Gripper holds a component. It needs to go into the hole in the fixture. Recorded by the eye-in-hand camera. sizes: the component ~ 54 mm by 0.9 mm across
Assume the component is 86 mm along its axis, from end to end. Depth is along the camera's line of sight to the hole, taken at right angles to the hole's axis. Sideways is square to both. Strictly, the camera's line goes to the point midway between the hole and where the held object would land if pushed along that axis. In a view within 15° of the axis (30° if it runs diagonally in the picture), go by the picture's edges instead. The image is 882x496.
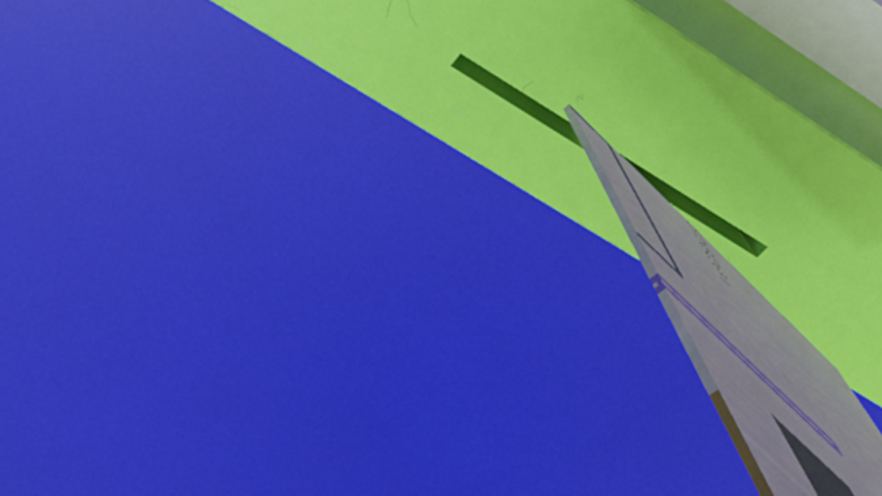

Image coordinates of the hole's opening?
[614, 159]
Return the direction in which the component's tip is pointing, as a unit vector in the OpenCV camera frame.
[0.00, -0.44, 0.90]
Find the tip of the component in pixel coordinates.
[706, 244]
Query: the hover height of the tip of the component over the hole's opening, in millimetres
23
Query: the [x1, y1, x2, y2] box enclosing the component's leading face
[570, 110, 830, 365]
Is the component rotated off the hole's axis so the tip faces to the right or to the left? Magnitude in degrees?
0.8 degrees left
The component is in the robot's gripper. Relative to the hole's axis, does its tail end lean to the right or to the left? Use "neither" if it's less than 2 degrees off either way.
neither
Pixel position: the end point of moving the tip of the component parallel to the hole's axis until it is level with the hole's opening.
[654, 153]
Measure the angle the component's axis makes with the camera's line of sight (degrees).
37.5
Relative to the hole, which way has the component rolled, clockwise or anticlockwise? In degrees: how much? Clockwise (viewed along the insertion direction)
11.2 degrees clockwise
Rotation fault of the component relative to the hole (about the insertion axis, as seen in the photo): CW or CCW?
CW
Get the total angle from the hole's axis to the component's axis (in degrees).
0.9
